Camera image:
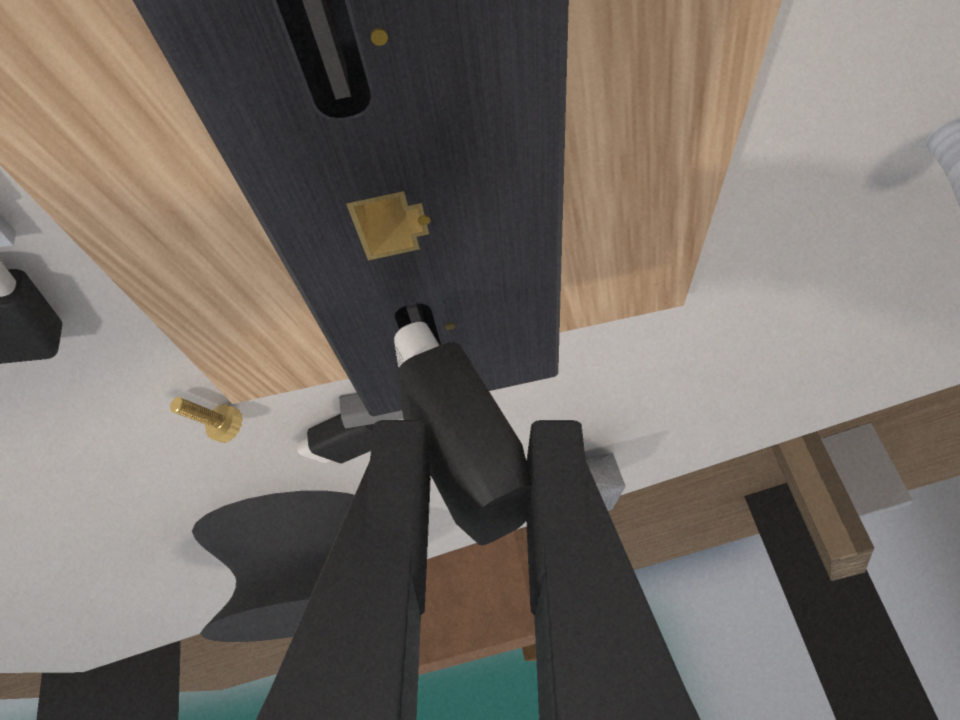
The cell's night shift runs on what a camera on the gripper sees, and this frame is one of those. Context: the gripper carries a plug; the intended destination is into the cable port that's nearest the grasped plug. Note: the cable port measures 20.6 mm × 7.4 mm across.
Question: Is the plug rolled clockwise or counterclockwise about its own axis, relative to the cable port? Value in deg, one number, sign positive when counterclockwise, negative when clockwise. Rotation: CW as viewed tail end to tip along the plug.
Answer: -8
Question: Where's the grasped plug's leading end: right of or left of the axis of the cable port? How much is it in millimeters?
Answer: left, 1.9 mm
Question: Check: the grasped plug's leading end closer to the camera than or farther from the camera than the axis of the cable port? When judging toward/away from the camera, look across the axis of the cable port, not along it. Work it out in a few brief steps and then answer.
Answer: Tip at x=413, y=356, cable port at x=419, y=332
Gap along the axis ≈ 9.6 mm
Pushed straight in, it lands at x=406, y=315
Its miss has a component of 19.2 px closer to the camera
Scale that way ≈ 2.76 px/mm
Offset = 19.2 / 2.76 = 7.0 mm
So: closer
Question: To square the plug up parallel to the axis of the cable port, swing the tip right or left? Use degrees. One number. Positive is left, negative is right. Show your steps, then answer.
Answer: Tip at x=413, y=356
30 mm back along its center line: x=487, y=486
If it were straight, that would be at x=439, y=507
The difference has a component of 50.5 px right
At about 5.99 px/mm, that's 50.5 / 5.99 = 8.4 mm
Its tail end leans asin(8.4 / 30) = 16° that way, so its tip points left
So: -16
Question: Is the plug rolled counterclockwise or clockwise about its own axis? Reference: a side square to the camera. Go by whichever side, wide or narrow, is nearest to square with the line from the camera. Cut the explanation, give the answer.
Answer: clockwise
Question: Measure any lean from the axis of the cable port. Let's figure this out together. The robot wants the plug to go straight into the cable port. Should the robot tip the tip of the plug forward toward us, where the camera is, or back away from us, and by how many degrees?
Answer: Forward toward us, 5 degrees.
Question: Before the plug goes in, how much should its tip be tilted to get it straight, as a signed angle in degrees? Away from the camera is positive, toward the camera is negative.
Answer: -5°
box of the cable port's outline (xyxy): [395, 303, 441, 357]
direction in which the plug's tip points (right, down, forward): [-0.46, -0.73, 0.51]
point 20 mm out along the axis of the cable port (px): x=434, y=418
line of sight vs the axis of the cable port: 57 deg
